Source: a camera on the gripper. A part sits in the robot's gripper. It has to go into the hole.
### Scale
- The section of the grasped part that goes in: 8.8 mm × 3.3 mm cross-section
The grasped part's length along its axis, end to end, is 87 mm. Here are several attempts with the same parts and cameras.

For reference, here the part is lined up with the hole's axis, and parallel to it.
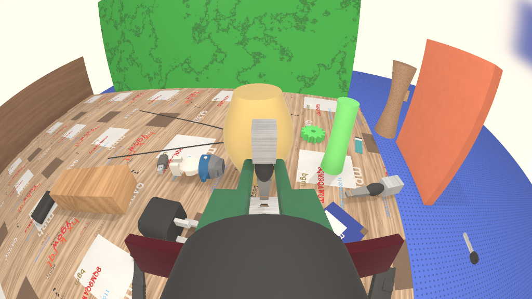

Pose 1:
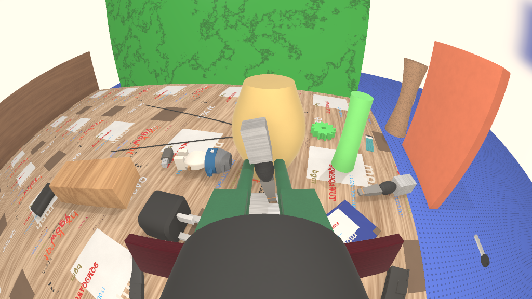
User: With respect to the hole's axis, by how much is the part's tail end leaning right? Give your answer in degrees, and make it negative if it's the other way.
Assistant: -11
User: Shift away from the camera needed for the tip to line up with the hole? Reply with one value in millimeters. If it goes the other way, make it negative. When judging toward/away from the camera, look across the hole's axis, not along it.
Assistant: -1.3
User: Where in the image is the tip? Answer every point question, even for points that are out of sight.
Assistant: (272, 200)

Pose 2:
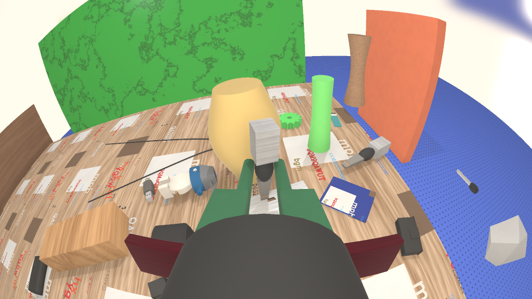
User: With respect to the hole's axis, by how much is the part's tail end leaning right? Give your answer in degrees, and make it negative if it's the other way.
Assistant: +6
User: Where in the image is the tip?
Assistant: (264, 198)

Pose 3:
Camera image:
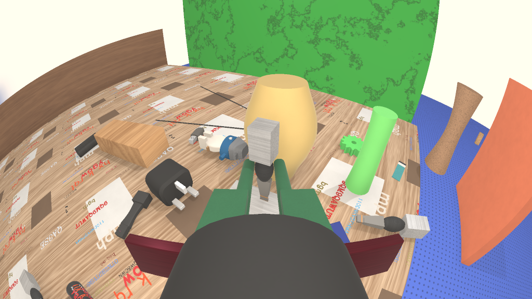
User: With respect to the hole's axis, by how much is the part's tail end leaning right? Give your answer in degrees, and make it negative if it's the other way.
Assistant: 0
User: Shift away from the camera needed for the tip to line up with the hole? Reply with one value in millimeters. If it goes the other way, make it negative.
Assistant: 0.0
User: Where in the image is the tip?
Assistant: (264, 198)

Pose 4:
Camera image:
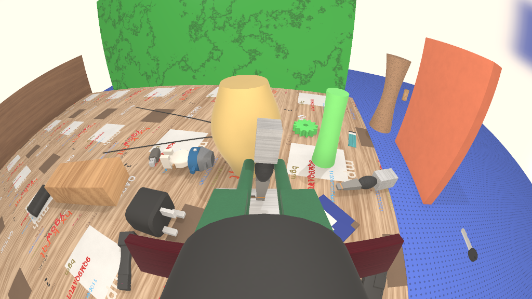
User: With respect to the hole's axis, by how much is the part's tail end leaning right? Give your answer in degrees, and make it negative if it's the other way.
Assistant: +5
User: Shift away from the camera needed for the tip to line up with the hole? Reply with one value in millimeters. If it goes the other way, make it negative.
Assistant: +6.6
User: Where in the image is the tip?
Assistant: (260, 199)

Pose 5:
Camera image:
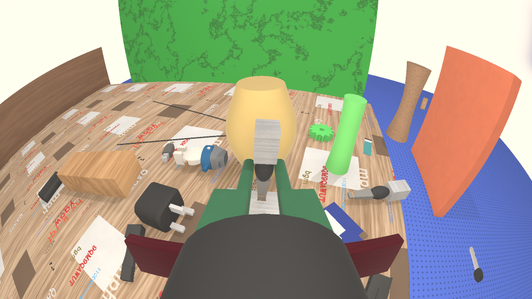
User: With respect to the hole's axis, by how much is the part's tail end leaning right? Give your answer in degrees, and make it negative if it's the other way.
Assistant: +3
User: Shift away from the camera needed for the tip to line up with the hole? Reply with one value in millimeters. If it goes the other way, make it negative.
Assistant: +1.7
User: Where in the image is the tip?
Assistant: (261, 198)

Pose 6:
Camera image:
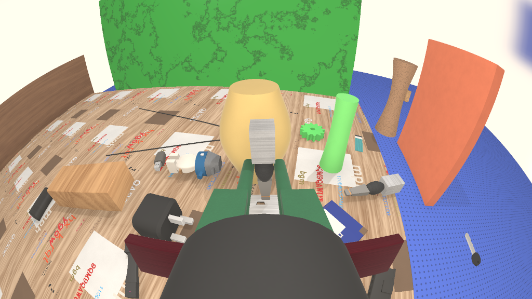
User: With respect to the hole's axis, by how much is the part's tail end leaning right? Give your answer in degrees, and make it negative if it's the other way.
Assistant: -2
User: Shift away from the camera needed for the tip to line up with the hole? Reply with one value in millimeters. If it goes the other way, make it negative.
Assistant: -1.0
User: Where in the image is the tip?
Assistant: (265, 198)

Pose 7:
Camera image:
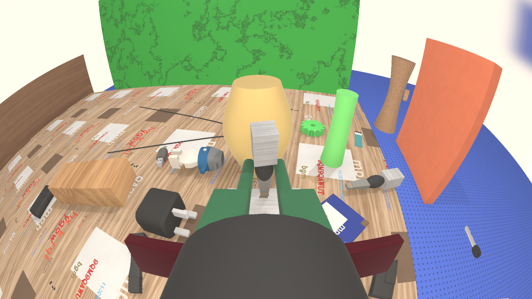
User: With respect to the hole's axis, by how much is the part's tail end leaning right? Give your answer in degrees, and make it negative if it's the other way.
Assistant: 0
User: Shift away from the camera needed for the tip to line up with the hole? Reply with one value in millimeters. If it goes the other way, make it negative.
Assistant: +1.2
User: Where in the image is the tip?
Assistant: (264, 195)
